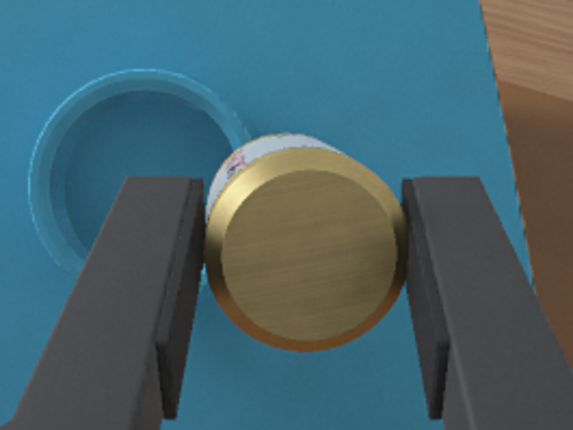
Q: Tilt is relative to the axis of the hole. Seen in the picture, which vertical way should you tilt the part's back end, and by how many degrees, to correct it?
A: Up, 10.2°
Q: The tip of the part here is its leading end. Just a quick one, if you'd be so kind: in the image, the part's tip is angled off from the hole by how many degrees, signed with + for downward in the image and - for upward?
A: -10.2°
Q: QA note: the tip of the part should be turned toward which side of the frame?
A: Right
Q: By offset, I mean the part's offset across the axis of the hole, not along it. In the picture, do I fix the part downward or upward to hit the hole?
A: Fix it upward in the picture.
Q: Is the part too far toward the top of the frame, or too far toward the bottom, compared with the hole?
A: Too far toward the bottom
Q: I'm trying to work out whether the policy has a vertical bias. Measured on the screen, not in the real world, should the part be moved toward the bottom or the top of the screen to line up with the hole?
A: Top
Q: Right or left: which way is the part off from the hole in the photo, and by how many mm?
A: Right, 24 mm
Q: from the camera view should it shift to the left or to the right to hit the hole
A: to the left
